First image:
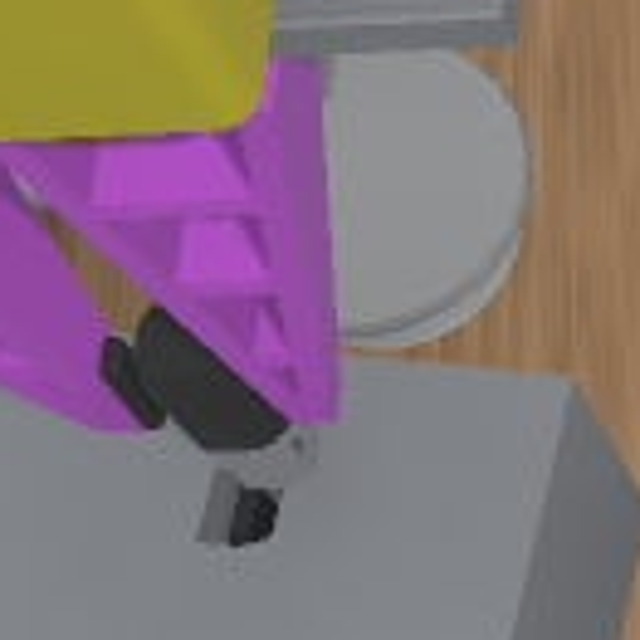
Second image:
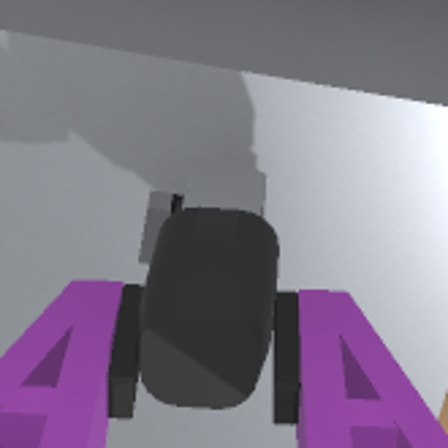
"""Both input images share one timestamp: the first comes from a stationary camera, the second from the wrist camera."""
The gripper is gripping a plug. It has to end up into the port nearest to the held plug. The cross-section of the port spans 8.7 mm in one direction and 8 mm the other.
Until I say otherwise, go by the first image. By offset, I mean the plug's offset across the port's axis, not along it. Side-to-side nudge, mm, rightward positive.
-4 mm
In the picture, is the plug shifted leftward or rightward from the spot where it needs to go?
It's shifted rightward.
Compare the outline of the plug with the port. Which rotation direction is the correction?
Clockwise
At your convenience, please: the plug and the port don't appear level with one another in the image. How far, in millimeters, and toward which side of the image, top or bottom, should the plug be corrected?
Toward the bottom, 6 mm
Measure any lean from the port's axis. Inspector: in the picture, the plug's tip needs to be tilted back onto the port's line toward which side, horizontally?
Left
